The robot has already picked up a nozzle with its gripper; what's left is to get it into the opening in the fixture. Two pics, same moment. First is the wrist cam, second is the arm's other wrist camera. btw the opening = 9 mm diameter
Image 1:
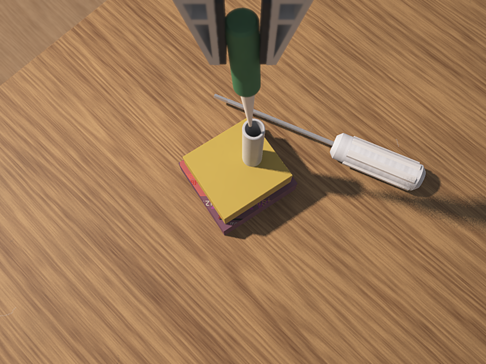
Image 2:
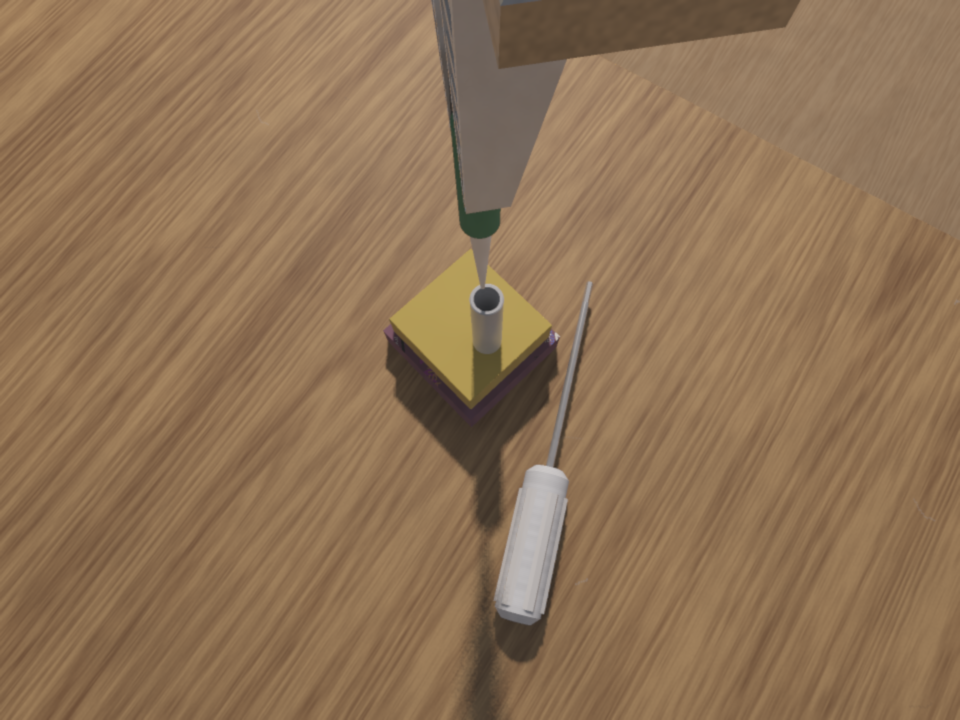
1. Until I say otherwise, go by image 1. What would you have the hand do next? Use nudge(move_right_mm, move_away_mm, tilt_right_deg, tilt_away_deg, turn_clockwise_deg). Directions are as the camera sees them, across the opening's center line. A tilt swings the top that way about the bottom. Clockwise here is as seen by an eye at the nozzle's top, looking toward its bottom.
nudge(1.8, 1.1, 3, 0, 0)
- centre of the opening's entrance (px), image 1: (253, 128)
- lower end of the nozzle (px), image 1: (250, 125)
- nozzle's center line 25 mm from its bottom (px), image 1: (248, 101)
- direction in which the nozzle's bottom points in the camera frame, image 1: [0.05, 0.29, 0.96]
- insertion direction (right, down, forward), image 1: [0.00, 0.29, 0.96]
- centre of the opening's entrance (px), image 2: (486, 299)
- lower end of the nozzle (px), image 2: (482, 287)
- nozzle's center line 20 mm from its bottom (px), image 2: (481, 257)
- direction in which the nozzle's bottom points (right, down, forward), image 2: [0.02, 0.35, 0.94]
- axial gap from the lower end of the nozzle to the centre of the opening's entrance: 6.1 mm
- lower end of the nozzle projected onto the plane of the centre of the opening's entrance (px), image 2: (482, 294)
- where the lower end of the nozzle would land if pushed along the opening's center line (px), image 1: (250, 130)

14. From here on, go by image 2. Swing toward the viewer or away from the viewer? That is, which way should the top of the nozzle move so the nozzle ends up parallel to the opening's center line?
toward

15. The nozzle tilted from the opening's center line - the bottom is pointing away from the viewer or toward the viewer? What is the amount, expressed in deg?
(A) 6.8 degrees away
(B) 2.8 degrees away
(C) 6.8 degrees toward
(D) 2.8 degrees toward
D

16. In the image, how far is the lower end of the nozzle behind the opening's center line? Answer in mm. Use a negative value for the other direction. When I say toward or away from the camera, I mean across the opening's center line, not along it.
1.7

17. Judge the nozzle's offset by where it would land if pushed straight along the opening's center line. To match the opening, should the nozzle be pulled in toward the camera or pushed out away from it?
Pulled in
